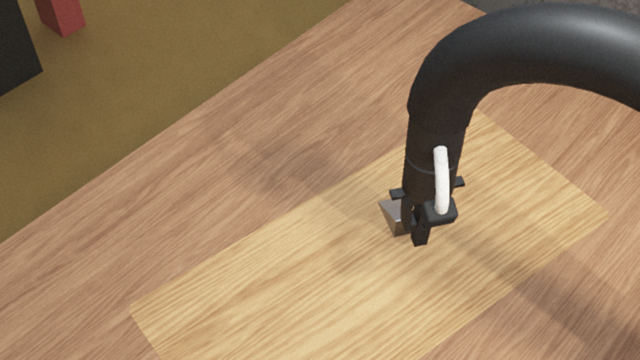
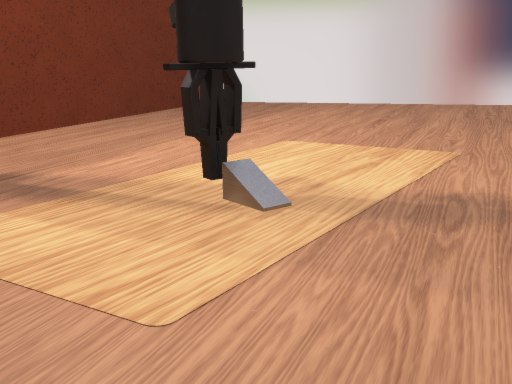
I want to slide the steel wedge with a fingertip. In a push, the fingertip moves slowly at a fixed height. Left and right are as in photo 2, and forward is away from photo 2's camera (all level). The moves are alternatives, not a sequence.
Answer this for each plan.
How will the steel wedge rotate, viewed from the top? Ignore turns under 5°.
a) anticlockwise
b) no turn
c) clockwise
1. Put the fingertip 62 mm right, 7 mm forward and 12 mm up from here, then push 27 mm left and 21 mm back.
a
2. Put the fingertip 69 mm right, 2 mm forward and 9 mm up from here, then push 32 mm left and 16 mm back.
a
